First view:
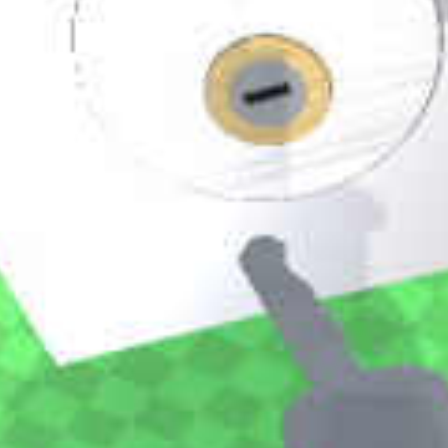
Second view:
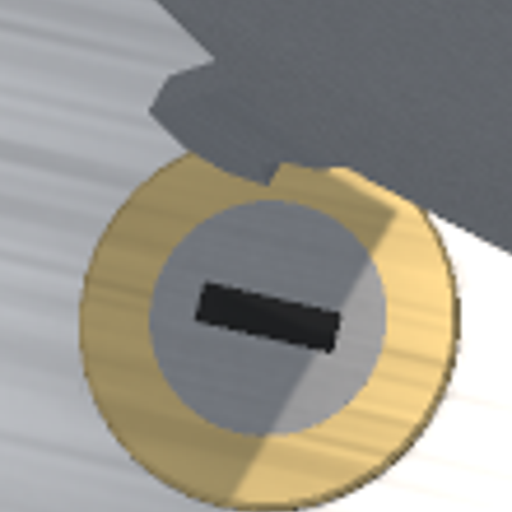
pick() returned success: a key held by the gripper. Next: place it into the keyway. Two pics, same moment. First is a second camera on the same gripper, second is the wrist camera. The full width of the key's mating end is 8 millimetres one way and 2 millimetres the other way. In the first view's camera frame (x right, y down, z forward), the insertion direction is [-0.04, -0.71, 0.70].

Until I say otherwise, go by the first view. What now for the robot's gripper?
Tilt the key's back end 21.2 deg to the left and 4.4 deg further from the camera, pivoting on its tip. Twist it 15.1 deg anticlockwise, as seen from its back end. Move the key 1 mm further from the camera. Then guide it straight in.
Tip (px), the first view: [259, 242]
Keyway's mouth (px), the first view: [267, 93]
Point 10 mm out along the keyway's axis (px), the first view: [264, 123]
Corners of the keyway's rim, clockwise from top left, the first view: [241, 94], [287, 81], [292, 93], [246, 105]
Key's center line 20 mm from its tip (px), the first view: [309, 322]
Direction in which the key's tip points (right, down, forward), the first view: [-0.40, -0.63, 0.66]
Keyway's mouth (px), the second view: [268, 317]
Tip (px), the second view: [212, 140]
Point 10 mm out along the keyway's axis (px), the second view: [254, 284]
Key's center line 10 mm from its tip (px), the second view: [265, 127]
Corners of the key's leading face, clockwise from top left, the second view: [202, 110], [243, 135], [222, 171], [181, 145]
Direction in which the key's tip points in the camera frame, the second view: [-0.31, 0.15, 0.94]
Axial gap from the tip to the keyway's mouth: 44 mm
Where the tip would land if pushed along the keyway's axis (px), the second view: [281, 310]
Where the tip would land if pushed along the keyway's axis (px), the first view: [269, 90]
